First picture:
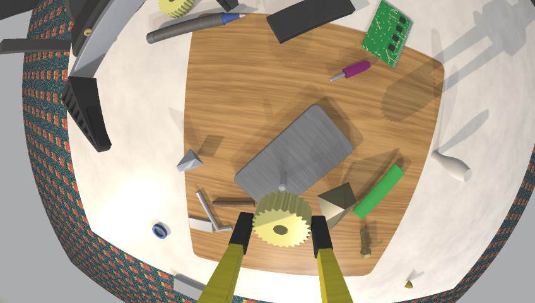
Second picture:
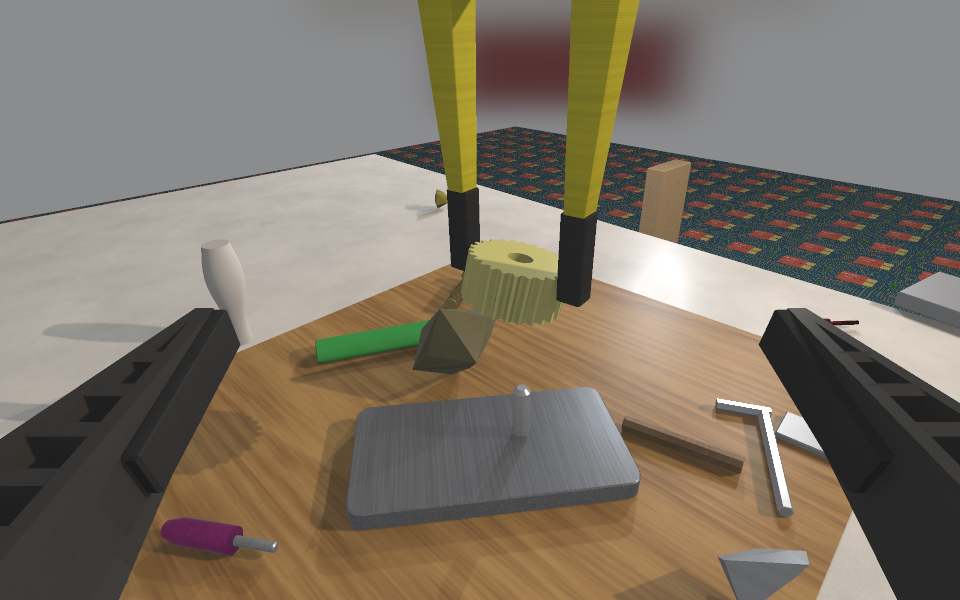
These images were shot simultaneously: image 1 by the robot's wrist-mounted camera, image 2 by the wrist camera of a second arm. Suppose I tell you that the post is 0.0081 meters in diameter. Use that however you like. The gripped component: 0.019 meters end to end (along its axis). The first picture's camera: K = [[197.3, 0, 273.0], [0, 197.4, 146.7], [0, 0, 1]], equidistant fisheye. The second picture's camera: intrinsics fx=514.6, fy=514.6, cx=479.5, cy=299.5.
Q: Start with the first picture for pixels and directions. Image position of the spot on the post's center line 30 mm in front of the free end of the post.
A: (281, 205)

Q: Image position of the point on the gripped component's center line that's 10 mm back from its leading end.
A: (282, 220)

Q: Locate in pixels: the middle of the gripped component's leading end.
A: (284, 211)

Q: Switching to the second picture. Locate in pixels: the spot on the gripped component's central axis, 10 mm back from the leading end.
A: (515, 278)

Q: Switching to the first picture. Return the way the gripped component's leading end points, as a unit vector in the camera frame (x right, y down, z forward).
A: [0.19, -0.43, 0.88]

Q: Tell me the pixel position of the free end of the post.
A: (282, 188)

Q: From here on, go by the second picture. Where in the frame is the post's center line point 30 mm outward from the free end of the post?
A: (523, 331)

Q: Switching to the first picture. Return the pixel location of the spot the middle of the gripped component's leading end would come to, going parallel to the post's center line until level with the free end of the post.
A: (285, 183)

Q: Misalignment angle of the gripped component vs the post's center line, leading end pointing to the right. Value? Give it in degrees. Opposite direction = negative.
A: 7

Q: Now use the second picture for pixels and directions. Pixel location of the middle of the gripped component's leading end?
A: (510, 300)

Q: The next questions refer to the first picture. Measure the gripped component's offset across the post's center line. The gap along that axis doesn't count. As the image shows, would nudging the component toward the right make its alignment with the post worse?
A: Yes

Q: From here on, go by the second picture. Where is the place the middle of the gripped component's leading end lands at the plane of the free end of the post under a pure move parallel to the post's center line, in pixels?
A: (509, 391)

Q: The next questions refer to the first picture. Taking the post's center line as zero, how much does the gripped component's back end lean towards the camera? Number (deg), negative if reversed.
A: -9

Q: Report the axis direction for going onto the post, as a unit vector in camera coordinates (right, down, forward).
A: [0.07, -0.29, 0.95]

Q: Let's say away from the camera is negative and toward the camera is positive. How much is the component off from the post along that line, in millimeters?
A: +5.6 mm

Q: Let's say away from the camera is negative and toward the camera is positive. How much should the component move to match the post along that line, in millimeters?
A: -5.6 mm

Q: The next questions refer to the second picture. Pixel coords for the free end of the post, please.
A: (521, 387)

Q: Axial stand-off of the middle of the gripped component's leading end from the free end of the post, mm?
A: 46.3 mm

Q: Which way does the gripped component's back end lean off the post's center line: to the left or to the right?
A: Right

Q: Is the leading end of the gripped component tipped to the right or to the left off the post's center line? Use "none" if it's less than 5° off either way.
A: Left

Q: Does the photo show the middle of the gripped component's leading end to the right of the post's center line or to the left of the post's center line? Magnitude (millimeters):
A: 5.3 mm left

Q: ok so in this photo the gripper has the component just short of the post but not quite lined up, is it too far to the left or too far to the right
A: too far to the left
